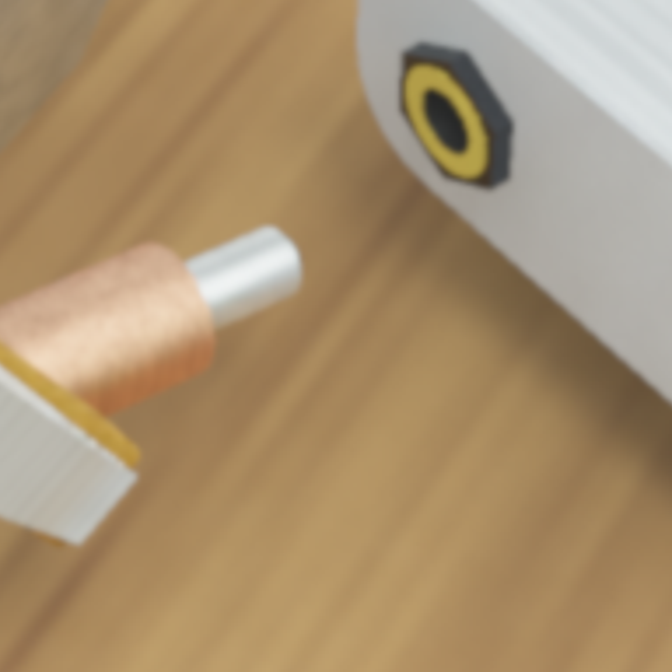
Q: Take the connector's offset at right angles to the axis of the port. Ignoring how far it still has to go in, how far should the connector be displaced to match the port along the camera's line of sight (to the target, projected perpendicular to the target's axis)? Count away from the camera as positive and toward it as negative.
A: -3.8 mm
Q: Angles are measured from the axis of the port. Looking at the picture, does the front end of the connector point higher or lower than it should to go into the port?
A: lower
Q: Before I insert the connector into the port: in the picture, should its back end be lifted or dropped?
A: Dropped
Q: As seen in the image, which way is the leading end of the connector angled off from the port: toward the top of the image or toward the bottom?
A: bottom
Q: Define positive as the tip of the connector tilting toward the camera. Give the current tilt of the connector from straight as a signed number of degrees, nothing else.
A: -7.7
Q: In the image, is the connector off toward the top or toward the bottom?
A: Bottom
